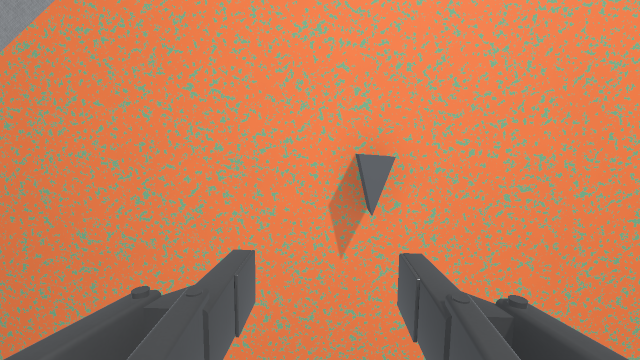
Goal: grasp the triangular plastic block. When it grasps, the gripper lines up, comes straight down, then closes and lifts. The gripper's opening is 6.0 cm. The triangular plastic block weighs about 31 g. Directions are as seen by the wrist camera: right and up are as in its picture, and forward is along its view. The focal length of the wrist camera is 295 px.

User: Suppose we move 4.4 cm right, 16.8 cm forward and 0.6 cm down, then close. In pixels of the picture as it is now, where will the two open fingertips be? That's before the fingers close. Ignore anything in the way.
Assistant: [337, 227] and [398, 228]

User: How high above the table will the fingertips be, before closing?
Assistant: 2.2 cm

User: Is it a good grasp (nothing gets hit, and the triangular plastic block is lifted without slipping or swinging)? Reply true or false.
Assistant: false
